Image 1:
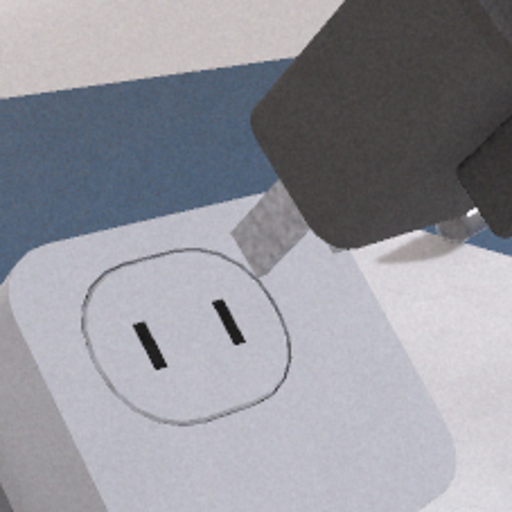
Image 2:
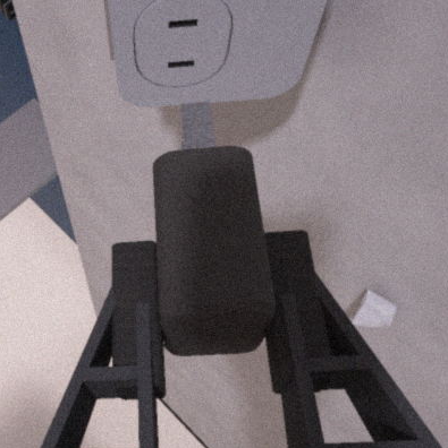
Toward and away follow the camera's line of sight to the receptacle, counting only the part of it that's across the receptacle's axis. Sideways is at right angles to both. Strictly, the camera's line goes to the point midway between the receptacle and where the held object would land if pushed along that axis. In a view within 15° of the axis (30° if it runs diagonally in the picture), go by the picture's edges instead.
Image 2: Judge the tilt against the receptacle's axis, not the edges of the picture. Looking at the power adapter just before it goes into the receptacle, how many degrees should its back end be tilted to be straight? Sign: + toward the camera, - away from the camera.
-3.4°
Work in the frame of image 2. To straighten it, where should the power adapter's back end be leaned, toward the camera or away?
It should be leaned away from the camera.
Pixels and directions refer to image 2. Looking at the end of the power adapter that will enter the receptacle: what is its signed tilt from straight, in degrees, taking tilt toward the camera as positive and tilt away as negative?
-3.4°
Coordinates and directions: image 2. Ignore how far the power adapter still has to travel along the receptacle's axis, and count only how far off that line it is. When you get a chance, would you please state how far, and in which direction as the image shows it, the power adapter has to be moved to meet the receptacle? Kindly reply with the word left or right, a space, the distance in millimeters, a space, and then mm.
left 1 mm
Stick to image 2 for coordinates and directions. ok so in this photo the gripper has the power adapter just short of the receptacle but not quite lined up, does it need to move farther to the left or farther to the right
farther to the left
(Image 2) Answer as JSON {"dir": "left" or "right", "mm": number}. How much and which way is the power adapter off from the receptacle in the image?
{"dir": "right", "mm": 1}
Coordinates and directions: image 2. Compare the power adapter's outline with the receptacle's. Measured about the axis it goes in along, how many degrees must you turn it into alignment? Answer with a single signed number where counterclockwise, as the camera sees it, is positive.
-2.5 degrees
